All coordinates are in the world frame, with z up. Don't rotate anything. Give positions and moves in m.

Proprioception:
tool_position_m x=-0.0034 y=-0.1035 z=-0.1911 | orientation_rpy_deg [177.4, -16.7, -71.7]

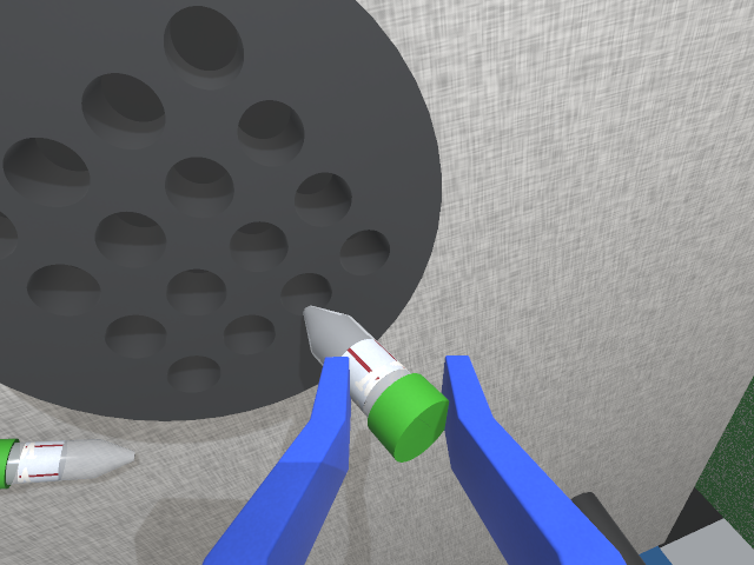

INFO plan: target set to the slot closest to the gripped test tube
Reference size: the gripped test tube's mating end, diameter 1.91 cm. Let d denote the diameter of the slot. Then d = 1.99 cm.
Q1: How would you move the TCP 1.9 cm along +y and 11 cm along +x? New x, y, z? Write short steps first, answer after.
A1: Now at x=-0.0034 y=-0.1035 z=-0.1911
Move by x=0.1100 y=0.0190 z=0.0000
x: -0.0034 + 0.1100 = 0.1066
y: -0.1035 + 0.0190 = -0.0845
z: -0.1911 + 0.0000 = -0.1911
So: x=0.1066 y=-0.0845 z=-0.1911
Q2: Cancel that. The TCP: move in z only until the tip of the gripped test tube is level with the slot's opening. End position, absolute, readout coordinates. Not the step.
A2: x=-0.0034 y=-0.1035 z=-0.1958
